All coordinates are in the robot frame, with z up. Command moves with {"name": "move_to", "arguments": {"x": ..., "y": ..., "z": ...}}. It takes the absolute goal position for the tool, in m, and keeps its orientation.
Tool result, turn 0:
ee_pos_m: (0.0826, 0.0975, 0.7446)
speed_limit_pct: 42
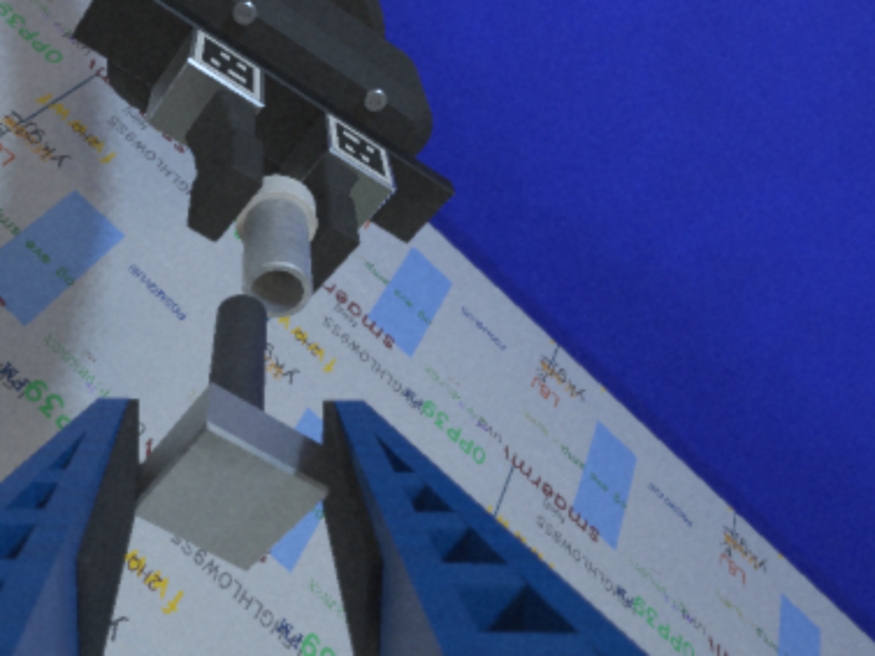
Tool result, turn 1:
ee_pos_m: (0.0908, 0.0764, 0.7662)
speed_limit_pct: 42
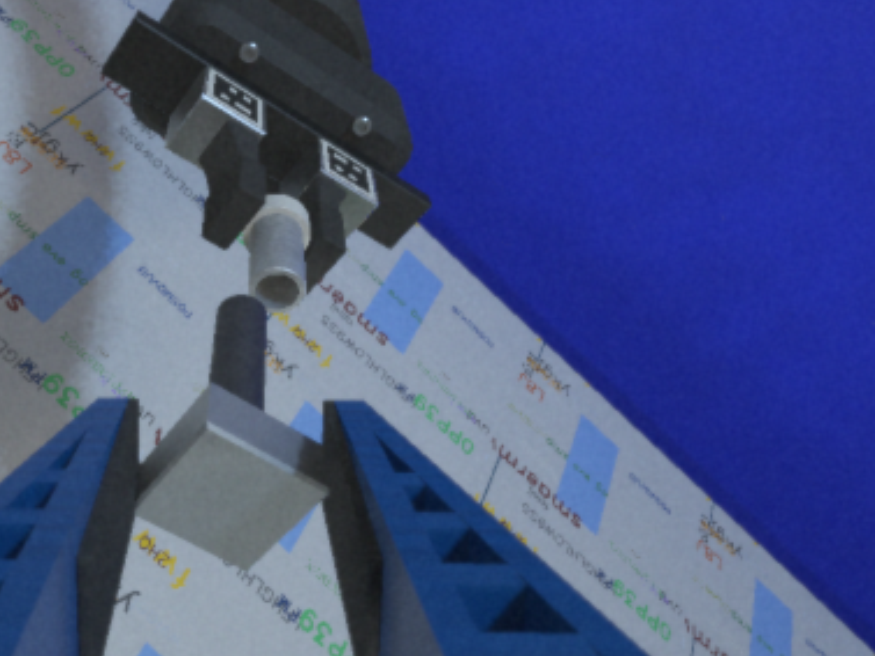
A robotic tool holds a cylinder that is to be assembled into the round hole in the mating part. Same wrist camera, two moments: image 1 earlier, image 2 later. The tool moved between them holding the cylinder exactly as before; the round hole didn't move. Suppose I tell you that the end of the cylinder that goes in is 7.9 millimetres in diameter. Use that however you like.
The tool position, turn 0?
(0.0826, 0.0975, 0.7446)
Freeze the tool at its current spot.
{"name": "move_to", "arguments": {"x": 0.0908, "y": 0.0764, "z": 0.7662}}
